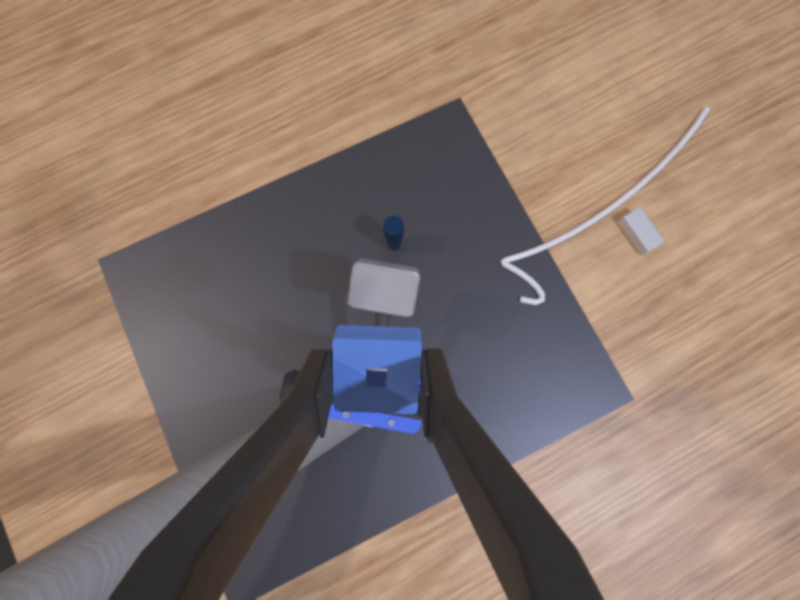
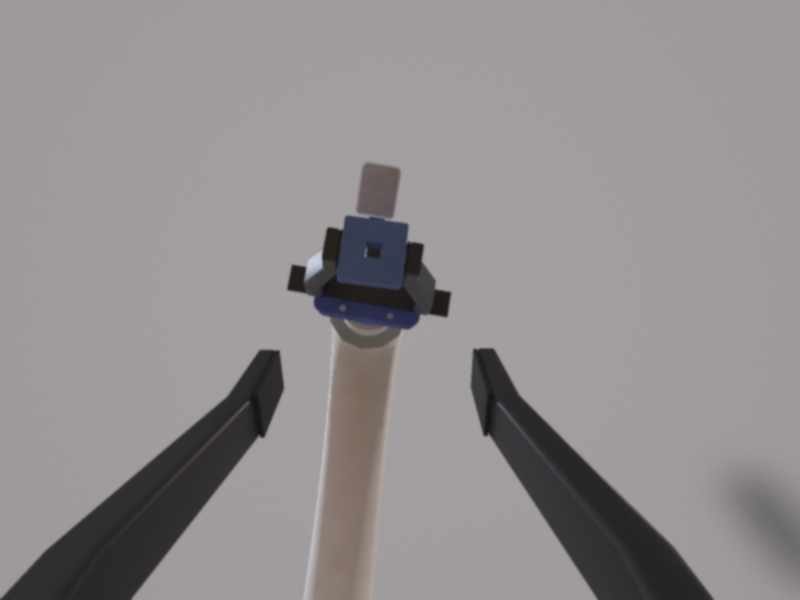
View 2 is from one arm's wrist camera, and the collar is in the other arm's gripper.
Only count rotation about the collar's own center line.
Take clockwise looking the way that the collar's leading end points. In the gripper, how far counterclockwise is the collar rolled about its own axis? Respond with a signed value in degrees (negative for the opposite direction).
-3

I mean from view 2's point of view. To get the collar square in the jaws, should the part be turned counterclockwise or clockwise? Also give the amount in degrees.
3° clockwise
